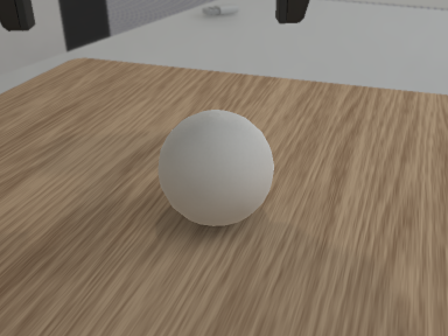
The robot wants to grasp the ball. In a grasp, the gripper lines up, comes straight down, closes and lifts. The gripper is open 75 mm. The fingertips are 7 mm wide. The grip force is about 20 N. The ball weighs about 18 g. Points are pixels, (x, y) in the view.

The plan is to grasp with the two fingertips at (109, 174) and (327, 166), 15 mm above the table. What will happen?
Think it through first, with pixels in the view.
Way in: clear.
The fingers overlap it by 23 mm from their tips.
Width at the pads: 37 mm
Once gripped, the pads press on it head-on.
Weight: about 18 g
Center of mass: (215, 167), 4 mm horizontally from the middle of where it's gripped
The pads can hold that.
Answer: It's held firmly, and lifts cleanly.
